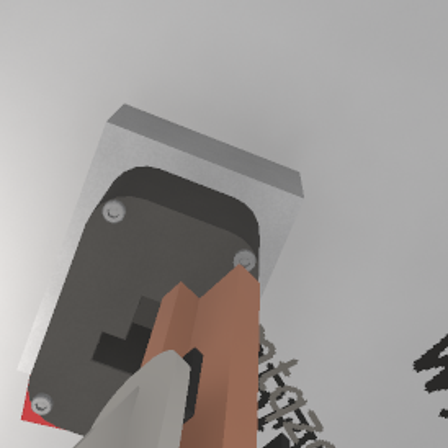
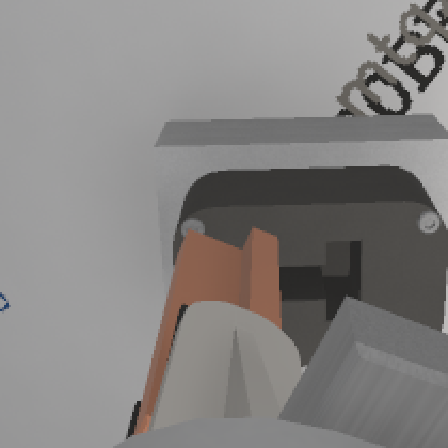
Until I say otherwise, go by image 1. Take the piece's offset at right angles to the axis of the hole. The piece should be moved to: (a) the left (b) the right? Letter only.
a

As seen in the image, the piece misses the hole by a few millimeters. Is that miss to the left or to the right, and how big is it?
To the right, 15.9 mm

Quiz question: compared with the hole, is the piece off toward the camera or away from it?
Toward it

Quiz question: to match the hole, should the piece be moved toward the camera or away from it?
Away from it

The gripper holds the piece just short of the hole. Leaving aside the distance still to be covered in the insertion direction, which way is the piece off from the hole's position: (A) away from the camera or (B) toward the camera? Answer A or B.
B

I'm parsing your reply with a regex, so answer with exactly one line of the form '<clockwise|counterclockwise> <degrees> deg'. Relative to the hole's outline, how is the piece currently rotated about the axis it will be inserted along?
clockwise 25 deg

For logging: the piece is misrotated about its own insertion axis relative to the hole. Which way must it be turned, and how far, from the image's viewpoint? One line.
counterclockwise 25 degrees
